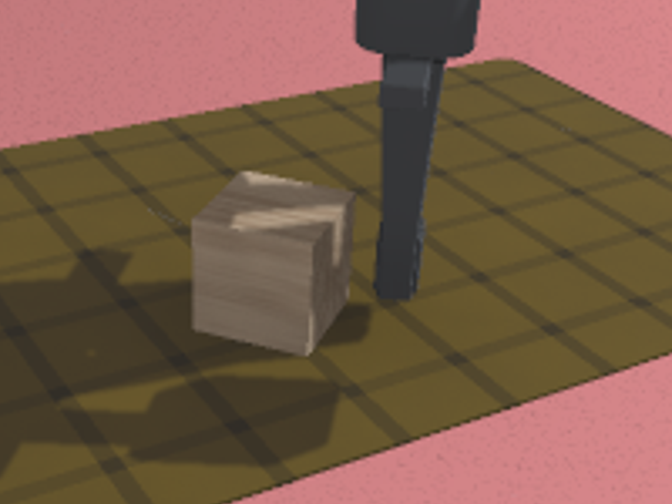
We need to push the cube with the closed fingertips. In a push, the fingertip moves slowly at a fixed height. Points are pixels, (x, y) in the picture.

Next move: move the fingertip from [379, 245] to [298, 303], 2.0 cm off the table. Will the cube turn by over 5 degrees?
Yes
